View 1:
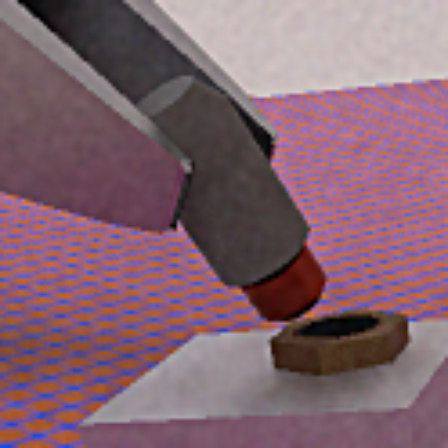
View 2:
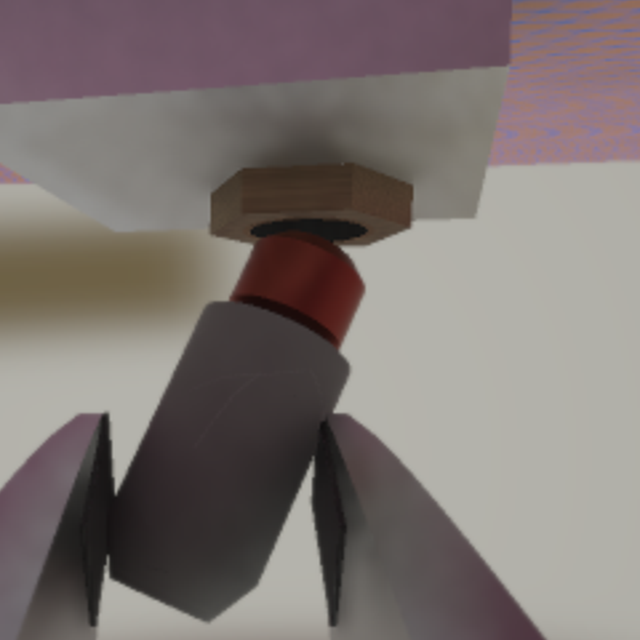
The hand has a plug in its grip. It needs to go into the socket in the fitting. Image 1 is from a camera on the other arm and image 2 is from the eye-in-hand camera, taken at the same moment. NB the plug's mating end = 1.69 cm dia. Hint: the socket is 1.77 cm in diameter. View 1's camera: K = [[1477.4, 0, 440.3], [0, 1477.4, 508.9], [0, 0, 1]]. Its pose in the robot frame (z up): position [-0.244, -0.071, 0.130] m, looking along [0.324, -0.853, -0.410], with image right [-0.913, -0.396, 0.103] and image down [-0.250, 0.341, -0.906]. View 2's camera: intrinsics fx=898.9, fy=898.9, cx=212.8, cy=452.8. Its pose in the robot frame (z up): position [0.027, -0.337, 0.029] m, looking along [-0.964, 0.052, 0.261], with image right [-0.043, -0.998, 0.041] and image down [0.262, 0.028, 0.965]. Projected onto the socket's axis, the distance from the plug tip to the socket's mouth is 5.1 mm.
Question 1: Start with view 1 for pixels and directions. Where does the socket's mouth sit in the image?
(338, 327)

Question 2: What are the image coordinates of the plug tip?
(298, 303)

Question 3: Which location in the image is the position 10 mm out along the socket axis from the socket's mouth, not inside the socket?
(331, 281)

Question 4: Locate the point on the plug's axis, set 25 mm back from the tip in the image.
(236, 210)

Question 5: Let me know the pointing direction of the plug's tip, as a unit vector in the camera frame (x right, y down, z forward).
[0.46, 0.69, 0.56]

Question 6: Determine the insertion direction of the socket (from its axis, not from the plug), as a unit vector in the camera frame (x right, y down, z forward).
[0.12, 0.92, 0.36]

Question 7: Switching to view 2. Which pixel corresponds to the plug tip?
(316, 254)

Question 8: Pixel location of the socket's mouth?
(308, 231)

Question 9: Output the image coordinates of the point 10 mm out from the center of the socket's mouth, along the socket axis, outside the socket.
(307, 298)

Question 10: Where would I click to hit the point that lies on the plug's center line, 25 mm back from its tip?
(244, 413)

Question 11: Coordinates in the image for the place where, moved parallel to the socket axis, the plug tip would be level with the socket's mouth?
(316, 218)

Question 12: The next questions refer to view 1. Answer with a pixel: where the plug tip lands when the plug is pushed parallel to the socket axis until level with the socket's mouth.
(302, 326)

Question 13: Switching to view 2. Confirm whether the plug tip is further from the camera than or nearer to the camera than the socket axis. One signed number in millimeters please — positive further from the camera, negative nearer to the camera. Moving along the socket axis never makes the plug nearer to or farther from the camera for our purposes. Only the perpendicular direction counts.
-9

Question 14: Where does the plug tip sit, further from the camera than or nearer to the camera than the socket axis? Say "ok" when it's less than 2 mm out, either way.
nearer

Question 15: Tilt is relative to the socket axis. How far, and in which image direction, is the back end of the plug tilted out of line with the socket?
22° to the left

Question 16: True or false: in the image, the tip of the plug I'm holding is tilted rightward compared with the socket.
True

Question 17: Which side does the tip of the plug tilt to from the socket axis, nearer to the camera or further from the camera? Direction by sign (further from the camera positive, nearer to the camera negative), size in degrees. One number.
15

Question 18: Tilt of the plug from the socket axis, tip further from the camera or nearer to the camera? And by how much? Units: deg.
15 deg further

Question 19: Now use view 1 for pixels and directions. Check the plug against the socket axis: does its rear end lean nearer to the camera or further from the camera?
nearer
